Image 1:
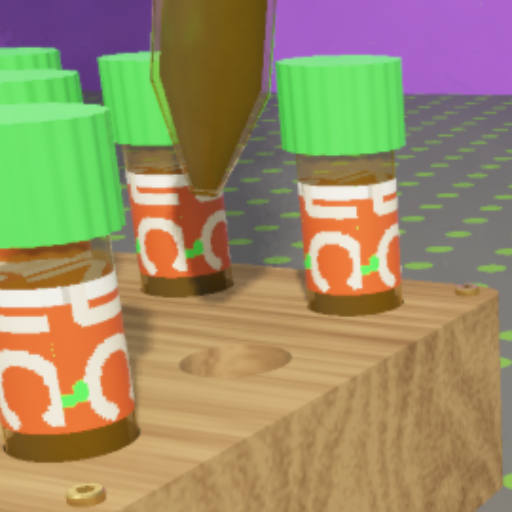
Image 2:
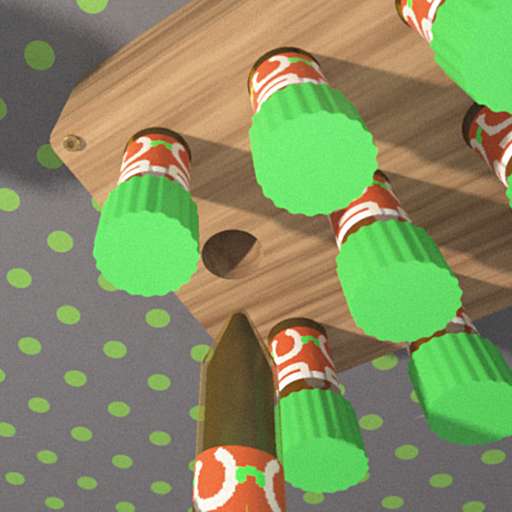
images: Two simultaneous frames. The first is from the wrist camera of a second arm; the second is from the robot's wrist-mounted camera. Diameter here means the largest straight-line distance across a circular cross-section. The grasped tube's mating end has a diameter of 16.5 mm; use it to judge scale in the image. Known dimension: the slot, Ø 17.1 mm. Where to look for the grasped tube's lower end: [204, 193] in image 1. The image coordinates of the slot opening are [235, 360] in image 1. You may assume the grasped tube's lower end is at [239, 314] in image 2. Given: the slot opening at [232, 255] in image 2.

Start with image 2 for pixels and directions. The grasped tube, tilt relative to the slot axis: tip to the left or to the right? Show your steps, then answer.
Tip at [239, 314]
30 mm back along its center line: [239, 437]
If it were straight, that would be at [249, 423]
The difference has a component of 12.0 px to the left
At about 5.22 px/mm, that's 12.0 / 5.22 = 2.3 mm
Its rear end leans asin(2.3 / 30) = 4° that way, so its tip points to the right
=> Right

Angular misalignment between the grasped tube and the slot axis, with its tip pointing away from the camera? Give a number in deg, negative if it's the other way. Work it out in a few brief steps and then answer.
Tip at [239, 314]
30 mm back along its center line: [239, 437]
If it were straight, that would be at [249, 423]
The difference has a component of 15.2 px further from the camera
At about 3.47 px/mm, that's 15.2 / 3.47 = 4.4 mm
Its rear end leans asin(4.4 / 30) = 8° that way, so its tip points nearer to the camera
=> -8

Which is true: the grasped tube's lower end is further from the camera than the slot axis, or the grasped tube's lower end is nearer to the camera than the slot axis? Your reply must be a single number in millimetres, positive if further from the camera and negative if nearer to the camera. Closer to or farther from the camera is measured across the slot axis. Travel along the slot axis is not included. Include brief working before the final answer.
Image 2: tip at [239, 314], slot at [232, 255]
Image 1: tip at [204, 193], slot at [235, 360]
Let g be the gap along the axis, d the offset away from image 2's camera, and s the offset to the right in image 2
s ≈ 0.3 mm
In image 2 it looks 13.9 mm out along the axis: 0.6 g + 0.8 d = 13.9
In image 1 it looks 24.3 mm out along the axis: 0.96 g + 0.13 d + 0.26 s = 24.3
Solving: g = 25.5 mm, d = -1.7 mm
=> -1.7

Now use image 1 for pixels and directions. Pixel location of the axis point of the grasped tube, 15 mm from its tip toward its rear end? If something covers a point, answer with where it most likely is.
[210, 86]

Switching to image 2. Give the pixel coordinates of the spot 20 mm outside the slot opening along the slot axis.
[237, 304]

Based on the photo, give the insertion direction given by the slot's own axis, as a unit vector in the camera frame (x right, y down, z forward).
[0.09, -0.48, 0.88]

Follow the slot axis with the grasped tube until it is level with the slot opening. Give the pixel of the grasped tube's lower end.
[233, 249]

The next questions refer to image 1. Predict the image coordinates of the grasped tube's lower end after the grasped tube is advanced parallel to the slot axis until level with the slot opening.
[224, 362]

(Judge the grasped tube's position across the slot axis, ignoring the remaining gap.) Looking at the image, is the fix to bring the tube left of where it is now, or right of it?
The fix is to bring it right.

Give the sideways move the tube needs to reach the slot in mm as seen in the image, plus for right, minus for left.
+1.8 mm
